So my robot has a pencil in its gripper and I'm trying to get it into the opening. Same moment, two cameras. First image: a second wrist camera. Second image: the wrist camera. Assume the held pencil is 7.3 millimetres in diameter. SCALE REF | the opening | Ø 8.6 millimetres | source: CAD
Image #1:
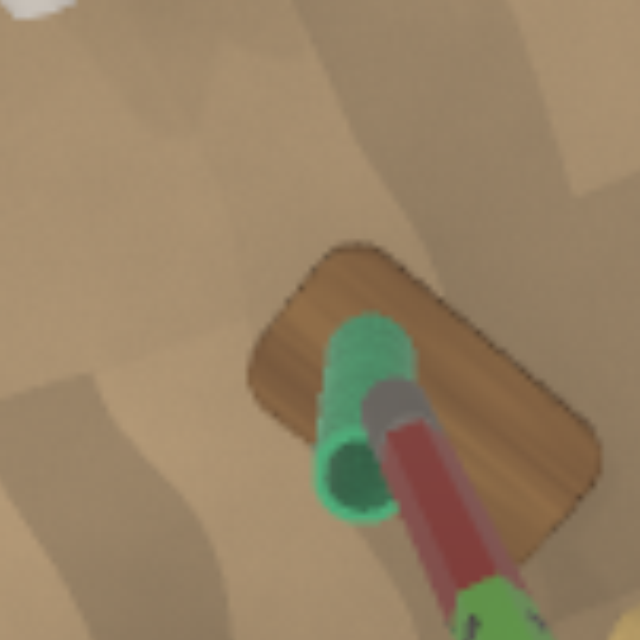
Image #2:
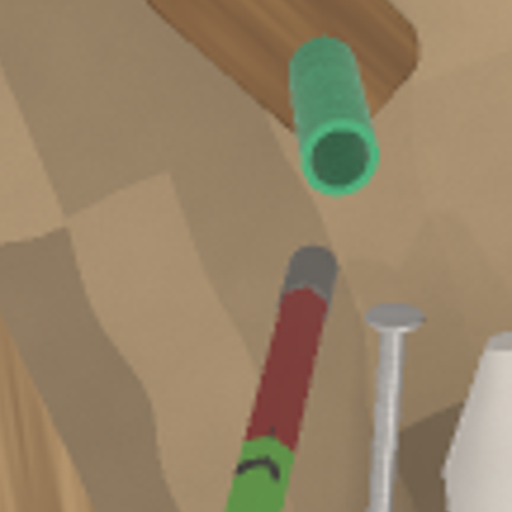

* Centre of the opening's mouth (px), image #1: (362, 475)
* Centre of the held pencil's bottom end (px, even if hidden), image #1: (392, 408)
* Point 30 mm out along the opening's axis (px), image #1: (355, 585)
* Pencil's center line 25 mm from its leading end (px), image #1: (432, 490)
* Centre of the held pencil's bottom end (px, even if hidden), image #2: (313, 265)
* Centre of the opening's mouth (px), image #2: (339, 158)
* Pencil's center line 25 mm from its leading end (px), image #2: (294, 344)
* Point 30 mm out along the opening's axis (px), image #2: (356, 238)
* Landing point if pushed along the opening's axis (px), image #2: (309, 234)
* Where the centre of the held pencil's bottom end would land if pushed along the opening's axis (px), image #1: (394, 372)
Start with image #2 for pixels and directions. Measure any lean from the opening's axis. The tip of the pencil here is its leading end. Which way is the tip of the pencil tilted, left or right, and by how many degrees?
Right, 9 degrees
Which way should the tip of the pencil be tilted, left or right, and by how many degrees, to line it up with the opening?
Left, 9 degrees
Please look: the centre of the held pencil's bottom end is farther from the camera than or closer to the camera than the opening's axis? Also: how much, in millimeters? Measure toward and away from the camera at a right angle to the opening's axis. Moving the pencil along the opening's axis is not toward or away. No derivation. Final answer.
10.6 mm farther
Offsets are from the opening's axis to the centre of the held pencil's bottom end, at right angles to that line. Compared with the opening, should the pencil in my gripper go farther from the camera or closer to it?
It should go closer to the camera.
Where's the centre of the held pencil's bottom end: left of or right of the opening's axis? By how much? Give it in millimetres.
6.4 mm left
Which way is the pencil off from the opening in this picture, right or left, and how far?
Left, 6.4 mm
